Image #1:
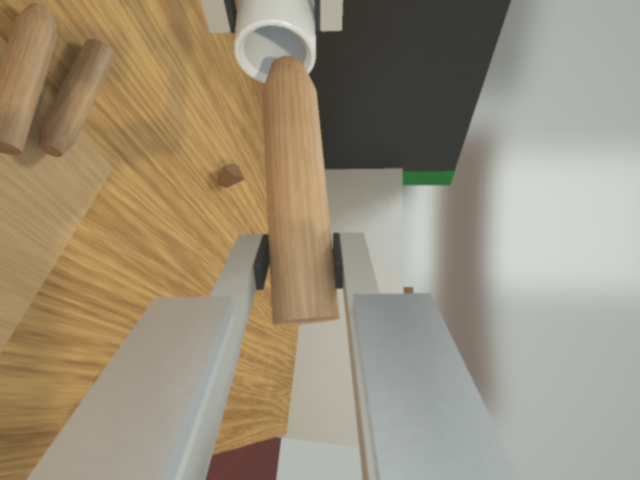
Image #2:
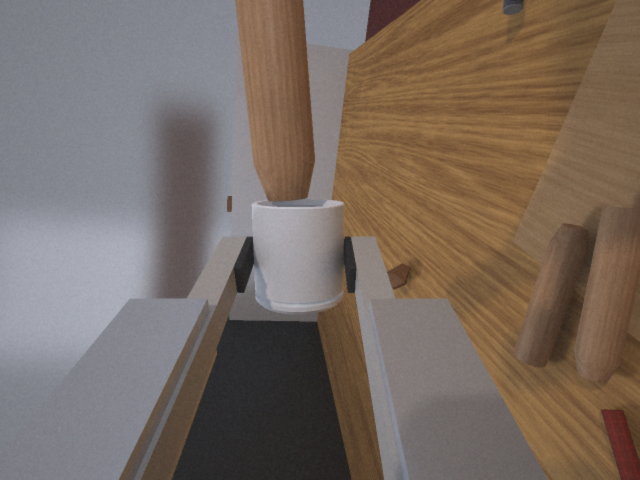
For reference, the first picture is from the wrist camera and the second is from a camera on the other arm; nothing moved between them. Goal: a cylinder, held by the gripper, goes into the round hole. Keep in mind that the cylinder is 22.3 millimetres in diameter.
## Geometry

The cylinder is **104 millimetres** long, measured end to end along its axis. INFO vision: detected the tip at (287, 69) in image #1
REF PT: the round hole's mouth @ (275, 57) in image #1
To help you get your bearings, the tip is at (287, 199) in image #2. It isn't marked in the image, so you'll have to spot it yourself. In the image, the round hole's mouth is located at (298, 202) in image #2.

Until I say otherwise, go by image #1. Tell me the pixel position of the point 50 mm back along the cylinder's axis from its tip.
(295, 175)
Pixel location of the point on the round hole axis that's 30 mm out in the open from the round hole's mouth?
(273, 119)
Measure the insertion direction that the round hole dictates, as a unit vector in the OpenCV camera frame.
[-0.01, -0.95, 0.30]
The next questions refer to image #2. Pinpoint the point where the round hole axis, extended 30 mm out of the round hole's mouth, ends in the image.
(297, 113)
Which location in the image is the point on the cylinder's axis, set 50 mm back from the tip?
(274, 52)
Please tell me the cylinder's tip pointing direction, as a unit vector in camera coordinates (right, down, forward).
[0.07, 0.98, 0.20]
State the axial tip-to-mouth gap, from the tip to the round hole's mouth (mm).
1 mm
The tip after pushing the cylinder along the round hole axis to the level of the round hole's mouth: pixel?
(288, 201)
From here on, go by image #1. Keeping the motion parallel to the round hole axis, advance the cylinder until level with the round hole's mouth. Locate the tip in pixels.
(287, 68)
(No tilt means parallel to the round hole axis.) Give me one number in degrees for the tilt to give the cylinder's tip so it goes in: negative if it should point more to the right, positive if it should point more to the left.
-4°
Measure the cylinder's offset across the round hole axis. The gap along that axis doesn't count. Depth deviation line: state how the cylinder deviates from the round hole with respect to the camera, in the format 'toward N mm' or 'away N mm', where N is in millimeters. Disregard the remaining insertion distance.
away 5 mm
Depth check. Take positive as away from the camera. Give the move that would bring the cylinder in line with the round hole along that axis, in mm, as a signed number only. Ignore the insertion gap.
-5
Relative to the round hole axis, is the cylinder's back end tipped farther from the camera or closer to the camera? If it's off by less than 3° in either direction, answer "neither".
neither
